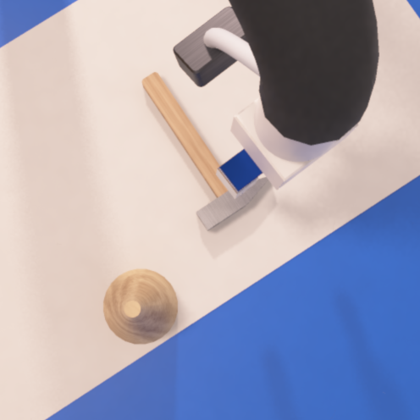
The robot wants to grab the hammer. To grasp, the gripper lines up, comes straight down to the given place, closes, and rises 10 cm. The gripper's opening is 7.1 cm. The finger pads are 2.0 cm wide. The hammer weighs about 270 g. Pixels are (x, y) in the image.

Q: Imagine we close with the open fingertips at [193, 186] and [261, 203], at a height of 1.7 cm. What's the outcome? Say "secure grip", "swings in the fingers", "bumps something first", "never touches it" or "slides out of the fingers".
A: secure grip
